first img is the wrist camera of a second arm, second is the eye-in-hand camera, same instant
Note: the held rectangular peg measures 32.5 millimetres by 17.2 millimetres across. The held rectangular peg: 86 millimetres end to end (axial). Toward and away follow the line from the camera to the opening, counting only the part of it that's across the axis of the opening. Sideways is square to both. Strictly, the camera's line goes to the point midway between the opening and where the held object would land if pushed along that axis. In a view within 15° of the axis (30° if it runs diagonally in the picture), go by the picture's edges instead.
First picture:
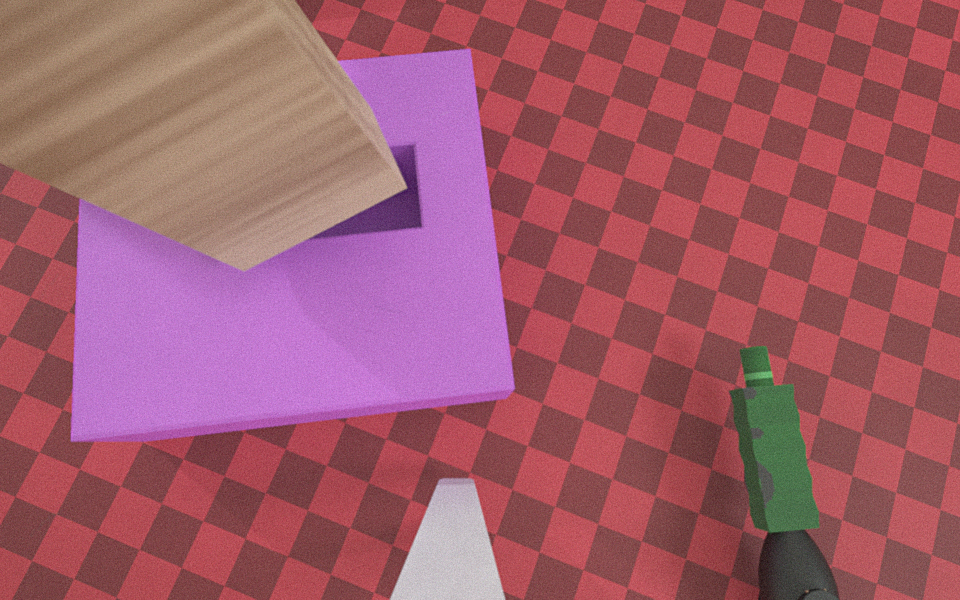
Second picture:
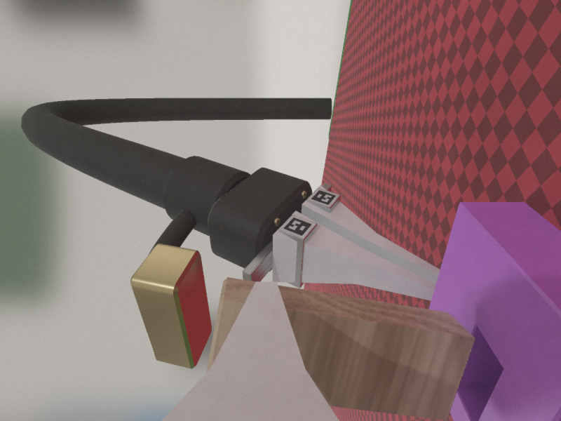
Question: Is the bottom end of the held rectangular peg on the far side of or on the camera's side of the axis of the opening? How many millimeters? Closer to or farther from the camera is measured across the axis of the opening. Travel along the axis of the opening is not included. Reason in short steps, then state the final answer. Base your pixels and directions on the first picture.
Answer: The first picture: tip at x=311, y=191, opening at x=333, y=192
The second picture: tip at x=450, y=364, opening at x=474, y=376
Let g be the gap along the axis, d the offset away from the first picture's camera, and s the offset to the right in the first picture
s ≈ -3.4 mm
In the first picture it looks 1.8 mm out along the axis: 0.44 g + 0.9 d + 0.03 s = 1.8
In the second picture it looks 7.2 mm out along the axis: 0.89 g - 0.39 d + 0.23 s = 7.2
Solving: g = 8.1 mm, d = -1.9 mm
Final answer: Camera's side, 1.9 mm

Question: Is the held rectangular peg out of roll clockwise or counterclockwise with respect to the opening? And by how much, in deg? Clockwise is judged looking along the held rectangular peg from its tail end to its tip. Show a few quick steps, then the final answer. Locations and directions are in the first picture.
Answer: Across its tip, its midline runs from x=239, y=229 to x=385, y=153
Matched to the opening, that would run from x=235, y=207 to x=391, y=176
So it's rolled about 17° counterclockwise
Final answer: Counterclockwise, 17°

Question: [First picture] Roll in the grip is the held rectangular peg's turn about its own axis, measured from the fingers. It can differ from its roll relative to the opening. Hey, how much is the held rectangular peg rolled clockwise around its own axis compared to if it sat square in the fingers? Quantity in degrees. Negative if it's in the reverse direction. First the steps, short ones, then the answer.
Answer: Across its tip, its midline runs from x=239, y=229 to x=385, y=153
Square in the fingers, that would run from x=237, y=223 to x=387, y=159
So it's rolled about 5° counterclockwise
Final answer: -5

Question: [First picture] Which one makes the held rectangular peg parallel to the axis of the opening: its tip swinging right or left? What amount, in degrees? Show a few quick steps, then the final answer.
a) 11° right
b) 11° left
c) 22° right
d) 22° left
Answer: Tip at x=311, y=191
30 mm back along its center line: x=207, y=105
If it were straight, that would be at x=253, y=99
The difference has a component of 43.4 px left
At about 7.74 px/mm, that's 43.4 / 7.74 = 5.6 mm
Its tail end leans asin(5.6 / 30) = 11° that way, so its tip points right
Final answer: b

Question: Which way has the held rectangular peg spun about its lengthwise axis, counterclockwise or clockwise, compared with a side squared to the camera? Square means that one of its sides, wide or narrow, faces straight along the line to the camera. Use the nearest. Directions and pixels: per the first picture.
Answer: Clockwise
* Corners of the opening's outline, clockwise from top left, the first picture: x=246, y=159, x=413, y=142, x=421, y=226, x=249, y=244
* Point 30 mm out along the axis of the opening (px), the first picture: x=287, y=109
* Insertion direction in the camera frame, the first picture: [-0.02, 0.23, 0.97]
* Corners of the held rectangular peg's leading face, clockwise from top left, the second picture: x=451, y=317, x=475, y=339, x=448, y=415, x=428, y=385
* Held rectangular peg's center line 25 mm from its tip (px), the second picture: x=385, y=355
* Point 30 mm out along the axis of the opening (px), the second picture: x=391, y=376
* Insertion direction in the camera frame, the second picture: [1.00, 0.00, 0.00]
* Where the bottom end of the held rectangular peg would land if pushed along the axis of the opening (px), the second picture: x=472, y=364
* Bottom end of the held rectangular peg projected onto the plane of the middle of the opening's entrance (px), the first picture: x=322, y=208
